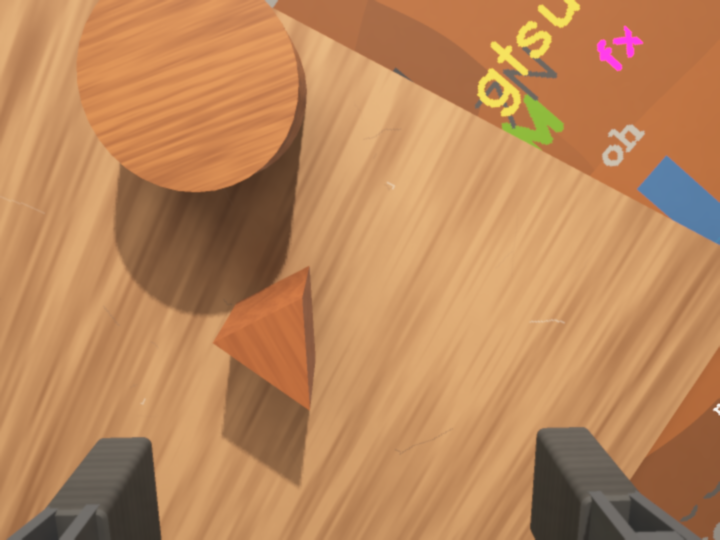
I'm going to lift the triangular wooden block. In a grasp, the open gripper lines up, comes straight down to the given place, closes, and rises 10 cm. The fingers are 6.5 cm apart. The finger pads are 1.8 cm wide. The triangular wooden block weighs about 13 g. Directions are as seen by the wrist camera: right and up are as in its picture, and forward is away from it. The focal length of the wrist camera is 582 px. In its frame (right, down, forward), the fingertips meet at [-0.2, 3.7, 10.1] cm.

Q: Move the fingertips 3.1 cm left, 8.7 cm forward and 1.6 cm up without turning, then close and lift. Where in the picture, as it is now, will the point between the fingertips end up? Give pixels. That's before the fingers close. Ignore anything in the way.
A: [257, 335]

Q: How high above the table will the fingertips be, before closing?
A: 3.2 cm

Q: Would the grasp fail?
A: No
